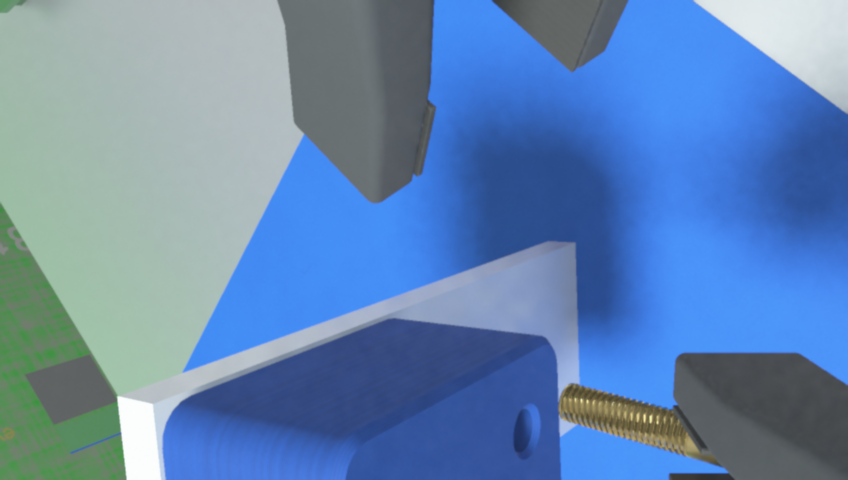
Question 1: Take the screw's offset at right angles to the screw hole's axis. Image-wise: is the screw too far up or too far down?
Too far up
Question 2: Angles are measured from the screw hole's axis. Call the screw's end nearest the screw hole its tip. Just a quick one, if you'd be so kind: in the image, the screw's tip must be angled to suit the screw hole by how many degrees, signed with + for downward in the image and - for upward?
+5.9°
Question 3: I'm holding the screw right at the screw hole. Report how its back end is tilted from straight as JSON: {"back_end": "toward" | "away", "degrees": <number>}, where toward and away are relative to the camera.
{"back_end": "toward", "degrees": 3.7}
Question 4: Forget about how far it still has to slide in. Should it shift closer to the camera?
No
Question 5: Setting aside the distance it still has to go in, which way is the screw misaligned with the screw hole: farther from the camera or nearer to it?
Nearer
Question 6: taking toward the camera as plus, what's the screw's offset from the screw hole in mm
+3.4 mm
